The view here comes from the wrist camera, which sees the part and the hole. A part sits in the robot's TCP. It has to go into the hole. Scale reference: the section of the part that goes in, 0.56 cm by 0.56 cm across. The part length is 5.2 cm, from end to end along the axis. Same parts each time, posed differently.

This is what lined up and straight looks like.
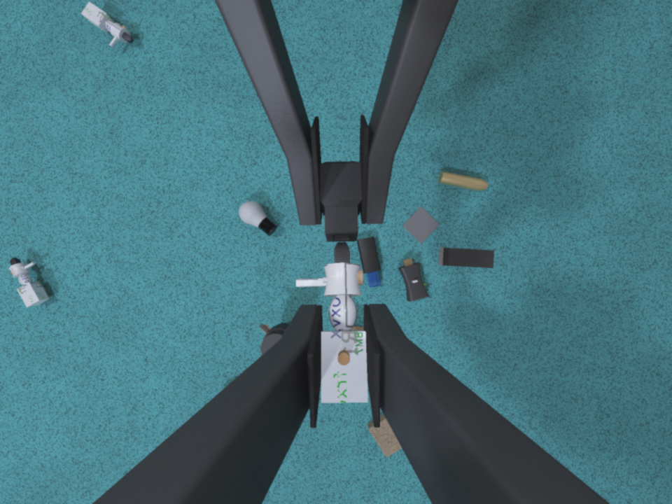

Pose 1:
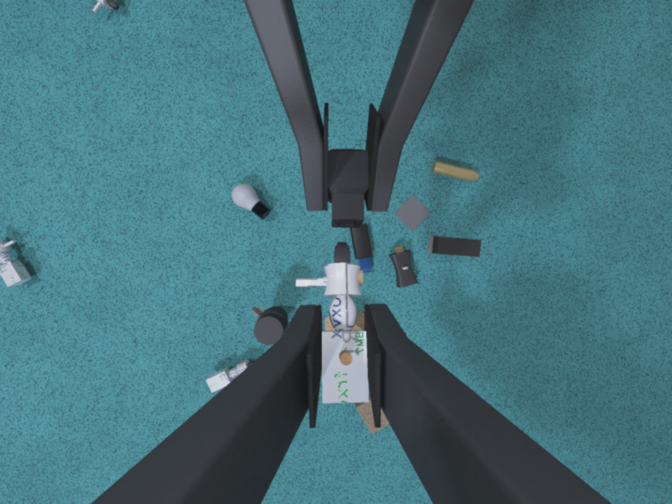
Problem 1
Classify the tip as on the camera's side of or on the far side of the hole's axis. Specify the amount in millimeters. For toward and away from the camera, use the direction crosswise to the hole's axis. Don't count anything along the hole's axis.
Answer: 3 mm to the camera's side
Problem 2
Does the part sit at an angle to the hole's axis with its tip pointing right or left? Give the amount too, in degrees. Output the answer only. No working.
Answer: 1° left
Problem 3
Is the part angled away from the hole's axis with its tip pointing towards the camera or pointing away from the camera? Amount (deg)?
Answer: 3° away
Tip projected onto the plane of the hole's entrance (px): [341, 222]
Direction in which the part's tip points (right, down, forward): [-0.01, -0.97, 0.23]

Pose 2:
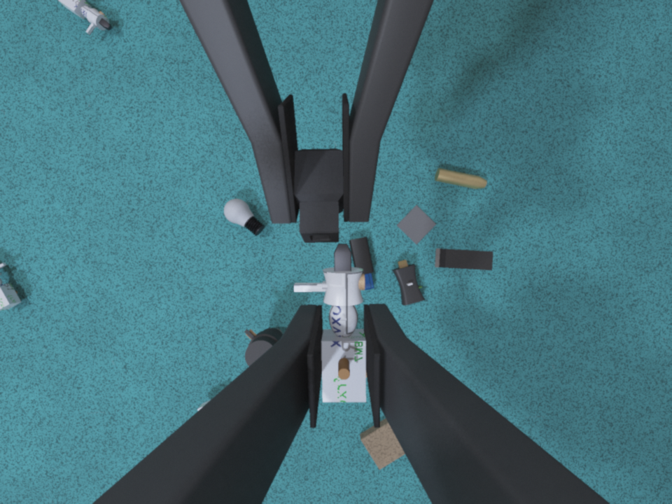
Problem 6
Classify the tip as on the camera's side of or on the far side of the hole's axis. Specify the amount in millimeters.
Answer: 5 mm to the far side
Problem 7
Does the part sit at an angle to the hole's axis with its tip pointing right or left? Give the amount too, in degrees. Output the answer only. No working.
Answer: 0°
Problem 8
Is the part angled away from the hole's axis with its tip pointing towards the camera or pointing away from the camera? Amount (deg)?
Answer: 19° towards
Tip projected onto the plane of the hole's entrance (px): [342, 241]
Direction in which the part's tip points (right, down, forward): [-0.01, -0.99, -0.11]

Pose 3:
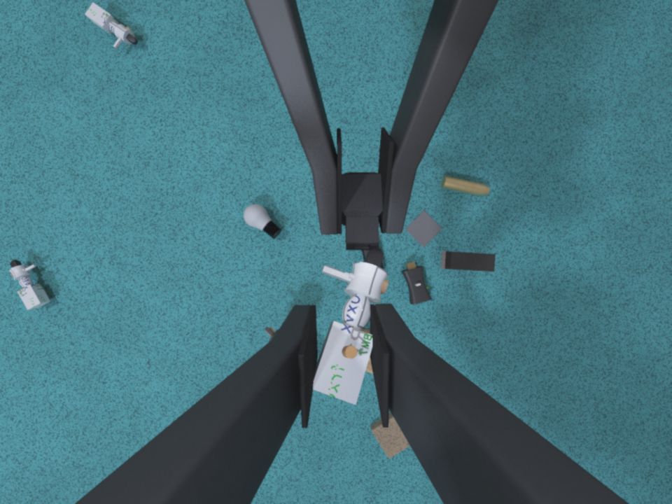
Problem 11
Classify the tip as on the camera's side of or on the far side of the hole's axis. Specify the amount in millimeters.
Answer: 1 mm to the far side
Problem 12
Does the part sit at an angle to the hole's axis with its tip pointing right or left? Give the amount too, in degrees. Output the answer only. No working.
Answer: 19° right
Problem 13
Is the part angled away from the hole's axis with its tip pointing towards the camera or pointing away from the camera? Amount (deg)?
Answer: 10° away
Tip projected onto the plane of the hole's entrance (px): [376, 247]
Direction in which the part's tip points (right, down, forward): [0.32, -0.89, 0.33]

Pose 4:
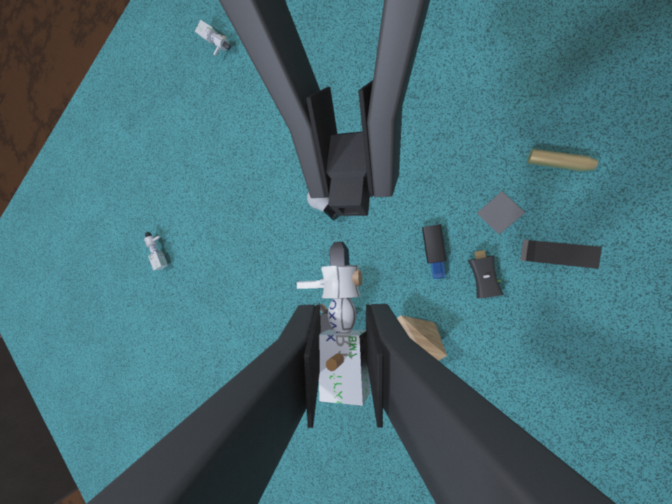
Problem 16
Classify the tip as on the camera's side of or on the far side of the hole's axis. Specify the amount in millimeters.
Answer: 0 mm
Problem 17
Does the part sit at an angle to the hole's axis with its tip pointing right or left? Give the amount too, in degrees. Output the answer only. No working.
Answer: 9° left
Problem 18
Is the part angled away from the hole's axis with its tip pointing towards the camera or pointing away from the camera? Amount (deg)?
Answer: 5° towards
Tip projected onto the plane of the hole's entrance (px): [342, 210]
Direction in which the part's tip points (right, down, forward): [-0.04, -0.99, 0.10]

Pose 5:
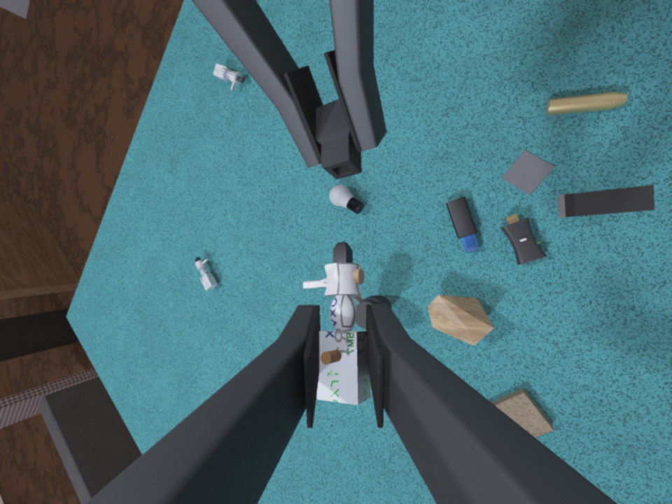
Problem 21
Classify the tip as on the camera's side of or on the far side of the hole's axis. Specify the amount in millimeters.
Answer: 0 mm
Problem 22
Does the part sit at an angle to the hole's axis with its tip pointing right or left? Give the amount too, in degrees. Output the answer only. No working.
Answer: 0°
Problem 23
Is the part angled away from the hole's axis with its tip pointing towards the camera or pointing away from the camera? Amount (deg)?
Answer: 0°
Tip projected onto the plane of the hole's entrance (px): [341, 170]
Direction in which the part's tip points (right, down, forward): [0.00, -0.97, 0.23]

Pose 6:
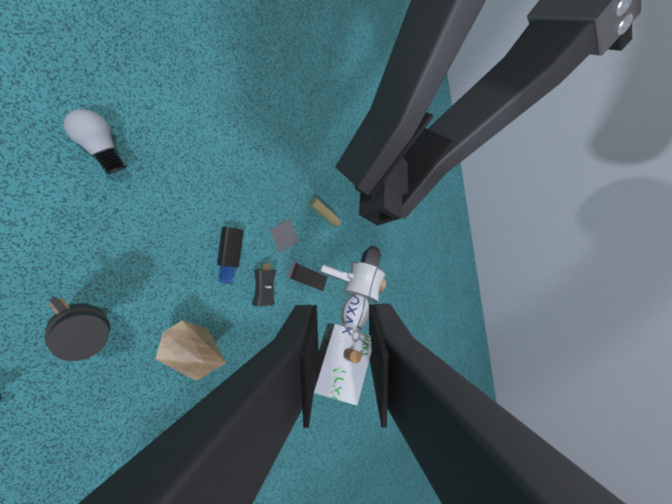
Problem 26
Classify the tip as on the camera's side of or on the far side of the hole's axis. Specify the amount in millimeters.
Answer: 1 mm to the far side
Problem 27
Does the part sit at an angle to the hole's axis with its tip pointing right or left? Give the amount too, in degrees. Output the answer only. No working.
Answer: 13° right
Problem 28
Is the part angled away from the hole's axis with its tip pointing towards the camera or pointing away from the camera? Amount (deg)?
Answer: 0°
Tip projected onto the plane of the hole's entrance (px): [375, 218]
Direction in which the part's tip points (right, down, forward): [0.30, -0.91, 0.29]

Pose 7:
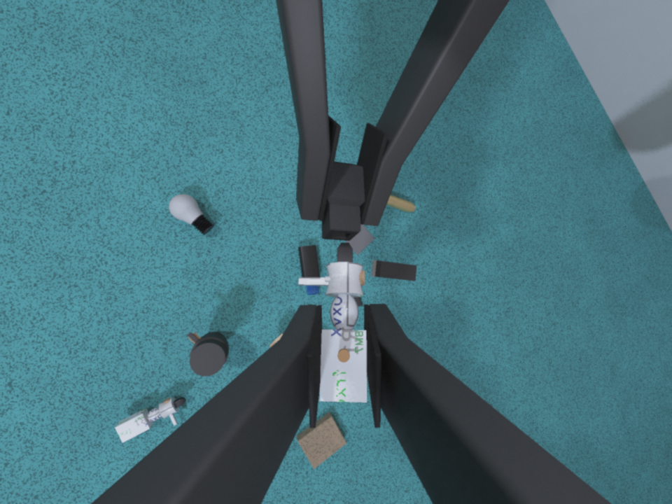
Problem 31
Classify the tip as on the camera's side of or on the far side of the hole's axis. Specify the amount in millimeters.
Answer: 0 mm
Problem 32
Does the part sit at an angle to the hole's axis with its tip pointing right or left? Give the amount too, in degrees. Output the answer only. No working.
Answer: 3° right
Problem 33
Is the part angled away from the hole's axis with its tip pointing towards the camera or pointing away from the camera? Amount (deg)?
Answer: 1° away
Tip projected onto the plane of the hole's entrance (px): [344, 235]
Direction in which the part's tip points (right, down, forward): [0.02, -0.96, 0.28]
